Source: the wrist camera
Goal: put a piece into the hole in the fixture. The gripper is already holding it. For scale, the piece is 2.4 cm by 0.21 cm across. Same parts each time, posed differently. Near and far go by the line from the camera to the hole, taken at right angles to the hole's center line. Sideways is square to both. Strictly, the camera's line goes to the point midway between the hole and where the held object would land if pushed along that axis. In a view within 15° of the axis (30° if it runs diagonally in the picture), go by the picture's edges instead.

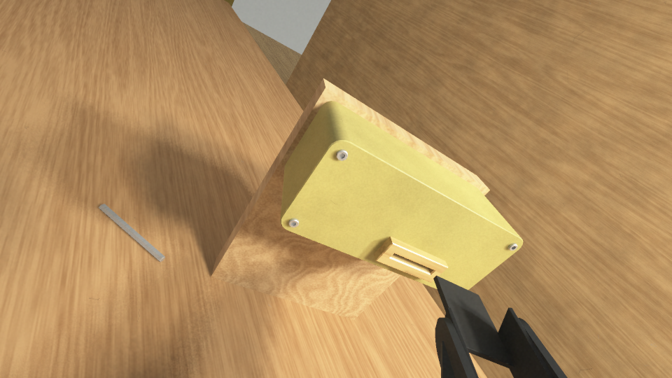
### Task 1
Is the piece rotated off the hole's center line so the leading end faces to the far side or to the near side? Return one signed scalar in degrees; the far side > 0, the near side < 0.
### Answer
6
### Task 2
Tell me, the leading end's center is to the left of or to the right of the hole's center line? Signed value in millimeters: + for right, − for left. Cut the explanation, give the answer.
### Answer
13.1
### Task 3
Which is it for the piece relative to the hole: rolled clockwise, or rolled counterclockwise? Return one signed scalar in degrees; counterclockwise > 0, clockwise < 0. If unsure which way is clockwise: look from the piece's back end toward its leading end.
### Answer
3
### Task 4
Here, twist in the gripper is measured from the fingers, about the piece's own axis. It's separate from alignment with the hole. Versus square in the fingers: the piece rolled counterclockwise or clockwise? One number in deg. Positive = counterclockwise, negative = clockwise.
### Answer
-30
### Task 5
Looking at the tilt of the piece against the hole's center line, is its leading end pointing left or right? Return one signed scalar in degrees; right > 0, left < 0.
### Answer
3
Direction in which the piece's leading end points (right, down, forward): [0.00, -0.50, 0.87]
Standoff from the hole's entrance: 10.3 mm

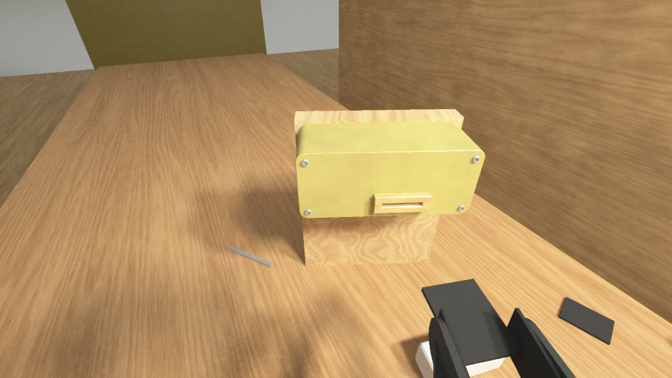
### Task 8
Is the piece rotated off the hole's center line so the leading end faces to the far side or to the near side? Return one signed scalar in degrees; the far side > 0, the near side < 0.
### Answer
-4
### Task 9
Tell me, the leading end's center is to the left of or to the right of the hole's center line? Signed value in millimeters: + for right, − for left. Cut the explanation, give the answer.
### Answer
6.3
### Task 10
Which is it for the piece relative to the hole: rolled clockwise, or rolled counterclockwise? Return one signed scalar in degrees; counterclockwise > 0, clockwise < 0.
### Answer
0
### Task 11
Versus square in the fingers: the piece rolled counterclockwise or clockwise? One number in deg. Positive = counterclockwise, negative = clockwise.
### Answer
0
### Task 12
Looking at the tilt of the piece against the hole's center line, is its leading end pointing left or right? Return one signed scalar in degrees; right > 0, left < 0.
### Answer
-7
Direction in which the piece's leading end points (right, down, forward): [-0.19, -0.57, 0.80]
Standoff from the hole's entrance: 61.7 mm

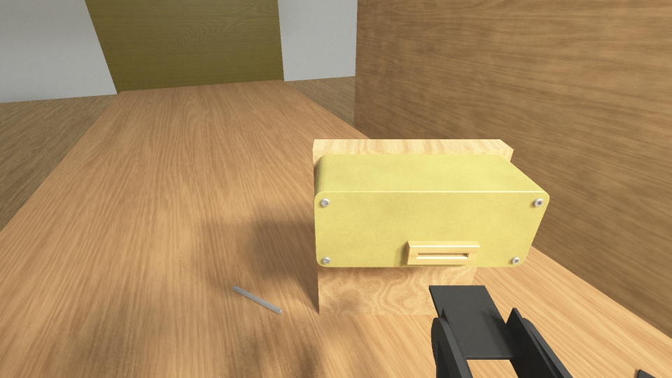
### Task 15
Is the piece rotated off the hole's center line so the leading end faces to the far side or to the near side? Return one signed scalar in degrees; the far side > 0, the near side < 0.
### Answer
0
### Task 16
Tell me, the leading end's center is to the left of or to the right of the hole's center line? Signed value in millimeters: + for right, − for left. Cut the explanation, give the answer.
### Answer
0.0
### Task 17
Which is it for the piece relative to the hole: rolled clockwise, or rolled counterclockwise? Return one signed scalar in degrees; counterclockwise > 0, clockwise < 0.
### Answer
0
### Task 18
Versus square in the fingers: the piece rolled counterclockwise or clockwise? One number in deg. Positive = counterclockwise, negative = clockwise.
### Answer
0
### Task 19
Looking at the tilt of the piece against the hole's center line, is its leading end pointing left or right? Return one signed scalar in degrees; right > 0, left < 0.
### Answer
0
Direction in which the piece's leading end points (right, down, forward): [0.00, -0.50, 0.87]
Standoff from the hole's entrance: 19.4 mm

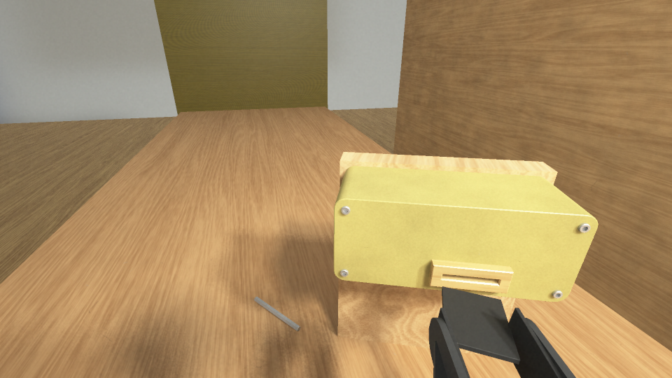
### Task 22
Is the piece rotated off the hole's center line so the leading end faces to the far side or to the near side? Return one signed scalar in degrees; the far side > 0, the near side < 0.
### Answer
9
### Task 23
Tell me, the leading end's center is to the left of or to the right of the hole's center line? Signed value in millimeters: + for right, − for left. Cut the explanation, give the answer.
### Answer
-2.1
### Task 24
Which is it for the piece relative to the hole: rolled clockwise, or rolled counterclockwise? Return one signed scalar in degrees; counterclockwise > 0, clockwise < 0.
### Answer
-2
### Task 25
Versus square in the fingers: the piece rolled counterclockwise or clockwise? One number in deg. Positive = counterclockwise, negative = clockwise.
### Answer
-4
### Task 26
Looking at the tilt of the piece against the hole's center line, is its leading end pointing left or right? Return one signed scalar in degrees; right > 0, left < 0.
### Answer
6
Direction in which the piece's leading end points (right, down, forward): [0.29, -0.30, 0.91]
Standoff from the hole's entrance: 5.4 mm

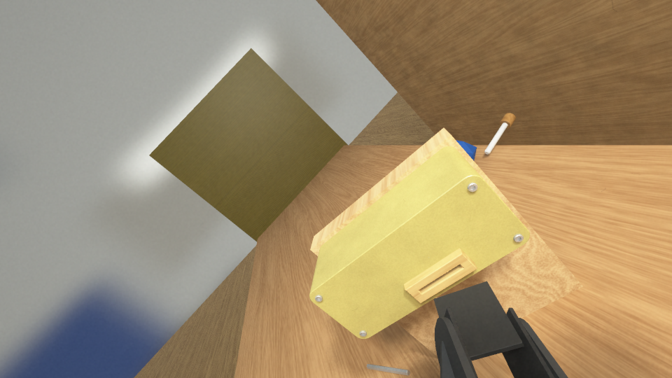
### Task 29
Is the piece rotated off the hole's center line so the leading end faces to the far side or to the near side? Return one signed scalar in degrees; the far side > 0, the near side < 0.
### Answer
4
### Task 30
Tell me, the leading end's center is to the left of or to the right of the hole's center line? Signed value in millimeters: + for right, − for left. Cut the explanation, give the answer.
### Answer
6.7
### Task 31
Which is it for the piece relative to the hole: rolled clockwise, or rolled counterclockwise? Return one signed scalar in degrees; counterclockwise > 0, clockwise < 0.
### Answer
-17
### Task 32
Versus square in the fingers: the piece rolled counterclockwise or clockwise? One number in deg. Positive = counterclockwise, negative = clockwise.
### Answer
28
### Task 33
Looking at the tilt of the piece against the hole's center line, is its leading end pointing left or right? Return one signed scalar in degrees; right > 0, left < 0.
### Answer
-1
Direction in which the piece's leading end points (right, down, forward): [0.09, -0.36, 0.93]
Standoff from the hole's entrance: 13.2 mm

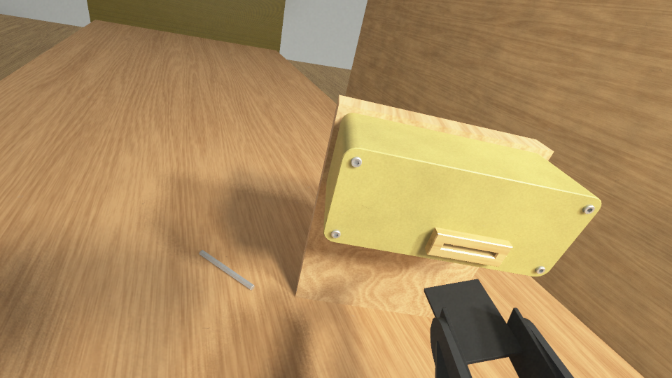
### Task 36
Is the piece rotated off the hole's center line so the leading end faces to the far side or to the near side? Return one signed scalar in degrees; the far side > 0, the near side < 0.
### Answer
-5
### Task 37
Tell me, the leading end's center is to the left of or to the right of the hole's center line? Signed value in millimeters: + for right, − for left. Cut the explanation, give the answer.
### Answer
-13.1
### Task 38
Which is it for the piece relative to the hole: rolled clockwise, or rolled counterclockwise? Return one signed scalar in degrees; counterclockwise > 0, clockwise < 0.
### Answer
19
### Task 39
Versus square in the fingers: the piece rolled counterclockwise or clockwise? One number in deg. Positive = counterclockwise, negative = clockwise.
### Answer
7
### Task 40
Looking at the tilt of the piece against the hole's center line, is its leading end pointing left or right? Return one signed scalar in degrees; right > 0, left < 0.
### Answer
-5
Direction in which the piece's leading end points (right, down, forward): [-0.12, -0.55, 0.83]
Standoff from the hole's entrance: 6.3 mm

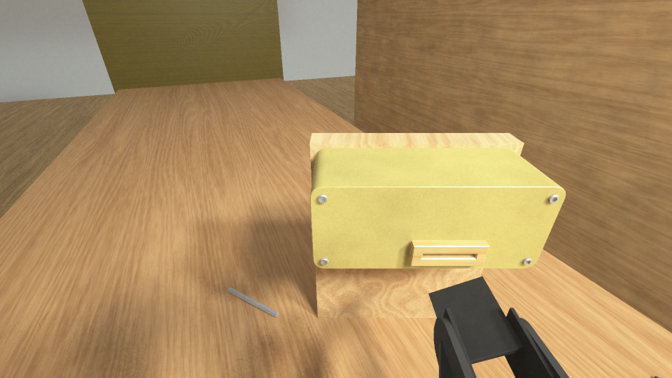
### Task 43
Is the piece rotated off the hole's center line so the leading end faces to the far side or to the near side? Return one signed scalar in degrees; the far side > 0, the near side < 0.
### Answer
-1
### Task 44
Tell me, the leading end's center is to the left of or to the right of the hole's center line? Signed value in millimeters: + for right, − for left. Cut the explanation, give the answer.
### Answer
-2.9
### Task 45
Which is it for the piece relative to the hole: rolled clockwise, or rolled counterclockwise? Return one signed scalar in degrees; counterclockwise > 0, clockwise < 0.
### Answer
26
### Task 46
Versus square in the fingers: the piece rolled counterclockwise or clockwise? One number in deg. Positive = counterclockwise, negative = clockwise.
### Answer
26
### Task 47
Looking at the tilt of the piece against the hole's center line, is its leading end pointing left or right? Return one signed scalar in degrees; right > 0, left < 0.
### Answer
-1
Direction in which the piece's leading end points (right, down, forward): [-0.02, -0.50, 0.86]
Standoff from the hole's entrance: 11.1 mm

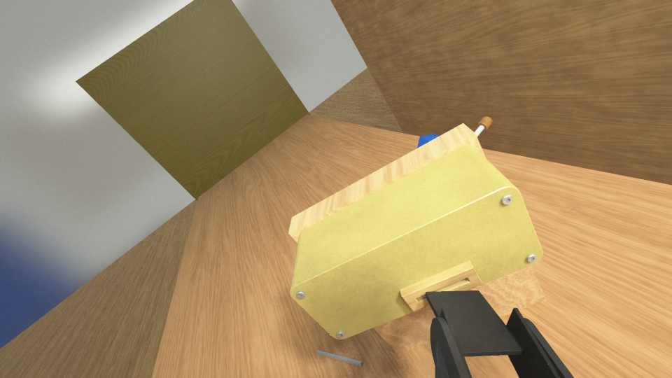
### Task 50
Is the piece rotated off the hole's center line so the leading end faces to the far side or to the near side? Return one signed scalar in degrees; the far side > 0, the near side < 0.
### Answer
8
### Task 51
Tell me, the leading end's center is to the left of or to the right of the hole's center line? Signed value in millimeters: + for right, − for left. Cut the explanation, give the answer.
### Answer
3.6
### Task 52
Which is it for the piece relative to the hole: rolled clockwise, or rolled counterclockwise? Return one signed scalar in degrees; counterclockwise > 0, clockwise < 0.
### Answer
-34
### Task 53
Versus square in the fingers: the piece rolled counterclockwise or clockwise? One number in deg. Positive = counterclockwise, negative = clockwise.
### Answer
-1
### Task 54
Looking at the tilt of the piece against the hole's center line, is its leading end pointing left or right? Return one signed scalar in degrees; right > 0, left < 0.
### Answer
-8
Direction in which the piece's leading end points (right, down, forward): [-0.06, -0.33, 0.94]
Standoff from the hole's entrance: 1.7 mm
